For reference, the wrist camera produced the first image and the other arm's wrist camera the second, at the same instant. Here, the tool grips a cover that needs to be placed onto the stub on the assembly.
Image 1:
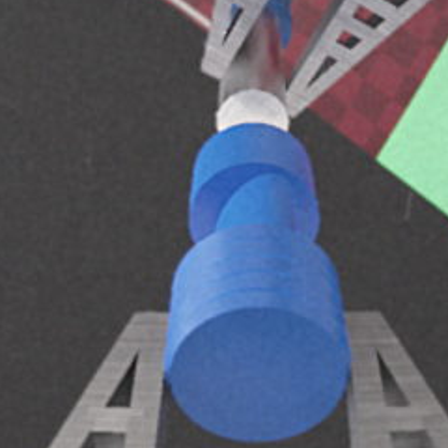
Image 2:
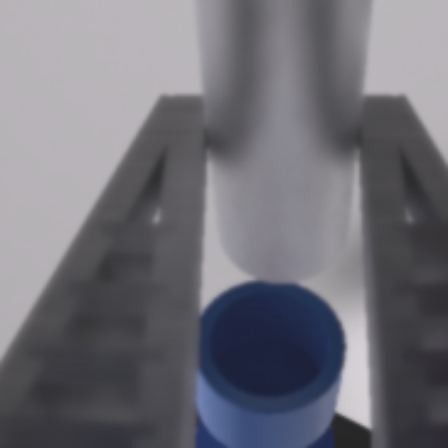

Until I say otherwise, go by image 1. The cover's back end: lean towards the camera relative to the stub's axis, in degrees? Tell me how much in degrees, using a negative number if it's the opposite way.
4.9
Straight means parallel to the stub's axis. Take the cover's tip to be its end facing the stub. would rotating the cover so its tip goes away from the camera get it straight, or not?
no
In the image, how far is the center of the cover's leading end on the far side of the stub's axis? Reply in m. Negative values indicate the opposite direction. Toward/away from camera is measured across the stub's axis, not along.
-0.0039
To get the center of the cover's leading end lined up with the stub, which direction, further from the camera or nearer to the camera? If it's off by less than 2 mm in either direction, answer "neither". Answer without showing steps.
Further
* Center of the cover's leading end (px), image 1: (252, 175)
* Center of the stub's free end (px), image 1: (252, 122)
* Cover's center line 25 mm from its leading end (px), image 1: (254, 246)
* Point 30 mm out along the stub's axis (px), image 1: (252, 197)
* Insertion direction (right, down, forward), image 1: [-0.01, -0.48, 0.88]
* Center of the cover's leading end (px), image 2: (269, 343)
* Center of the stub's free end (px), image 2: (283, 224)
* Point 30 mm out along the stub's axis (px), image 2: (283, 323)
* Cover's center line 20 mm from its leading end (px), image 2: (266, 400)
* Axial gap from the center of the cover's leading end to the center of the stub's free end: 0.0289 m
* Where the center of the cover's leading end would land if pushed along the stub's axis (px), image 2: (266, 250)
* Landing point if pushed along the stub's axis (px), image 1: (253, 105)
